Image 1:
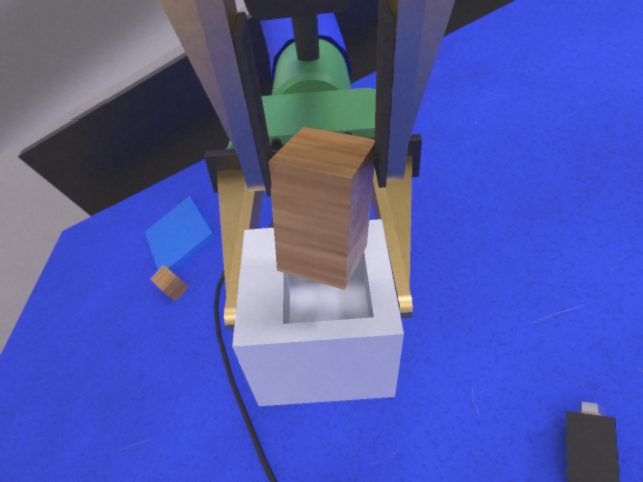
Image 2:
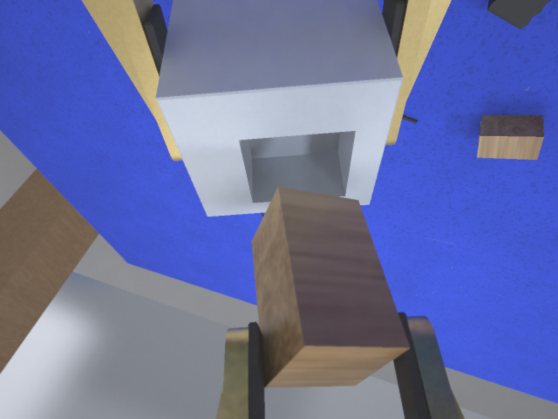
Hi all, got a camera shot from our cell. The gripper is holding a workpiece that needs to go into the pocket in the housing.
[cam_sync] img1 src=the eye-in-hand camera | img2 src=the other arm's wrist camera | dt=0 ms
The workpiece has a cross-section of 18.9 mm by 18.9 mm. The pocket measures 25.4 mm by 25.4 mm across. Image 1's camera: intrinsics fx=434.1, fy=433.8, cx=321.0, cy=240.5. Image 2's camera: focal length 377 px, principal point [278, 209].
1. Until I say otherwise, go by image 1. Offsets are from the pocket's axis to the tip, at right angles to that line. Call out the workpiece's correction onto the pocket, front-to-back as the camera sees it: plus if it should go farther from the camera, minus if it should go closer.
+1.0 mm

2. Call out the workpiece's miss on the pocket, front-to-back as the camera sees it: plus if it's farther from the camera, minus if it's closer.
-1.0 mm

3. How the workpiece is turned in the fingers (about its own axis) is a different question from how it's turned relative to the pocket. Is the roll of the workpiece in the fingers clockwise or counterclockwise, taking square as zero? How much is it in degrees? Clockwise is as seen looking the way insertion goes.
Clockwise, 23.7°

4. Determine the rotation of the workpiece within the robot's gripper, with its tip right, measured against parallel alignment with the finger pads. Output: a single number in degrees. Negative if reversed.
-4.6

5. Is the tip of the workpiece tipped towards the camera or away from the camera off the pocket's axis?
Towards

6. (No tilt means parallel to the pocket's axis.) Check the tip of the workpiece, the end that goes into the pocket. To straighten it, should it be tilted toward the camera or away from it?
Away from it

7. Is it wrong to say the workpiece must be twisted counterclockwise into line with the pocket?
No

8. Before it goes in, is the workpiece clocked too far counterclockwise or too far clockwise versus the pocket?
clockwise
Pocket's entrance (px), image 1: [326, 284]
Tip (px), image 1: [323, 258]
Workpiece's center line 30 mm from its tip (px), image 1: [324, 160]
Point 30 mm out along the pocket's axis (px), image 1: [318, 212]
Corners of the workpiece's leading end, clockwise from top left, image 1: [305, 230], [366, 246], [344, 290], [277, 271]
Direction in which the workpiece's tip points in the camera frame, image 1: [-0.01, 0.77, 0.63]
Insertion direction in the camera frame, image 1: [0.07, 0.67, 0.74]
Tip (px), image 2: [302, 221]
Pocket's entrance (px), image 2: [298, 171]
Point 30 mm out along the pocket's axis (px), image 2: [309, 289]
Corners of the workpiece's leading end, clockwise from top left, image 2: [278, 186], [358, 199], [322, 249], [251, 241]
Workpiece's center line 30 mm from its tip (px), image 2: [330, 352]
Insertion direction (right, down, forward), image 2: [-0.05, -0.85, 0.53]
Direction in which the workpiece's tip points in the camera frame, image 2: [-0.12, -0.75, 0.65]
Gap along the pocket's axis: 13.5 mm
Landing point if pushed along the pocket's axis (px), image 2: [298, 173]
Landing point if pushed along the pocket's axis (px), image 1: [326, 287]

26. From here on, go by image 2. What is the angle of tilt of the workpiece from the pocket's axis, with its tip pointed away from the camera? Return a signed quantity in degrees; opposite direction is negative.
+8.5

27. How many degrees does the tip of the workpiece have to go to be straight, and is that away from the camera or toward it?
8.5°, toward the camera

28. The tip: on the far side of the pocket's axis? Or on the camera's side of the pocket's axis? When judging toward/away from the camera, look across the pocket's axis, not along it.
Far side

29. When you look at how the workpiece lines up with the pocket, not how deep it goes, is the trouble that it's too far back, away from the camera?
Yes
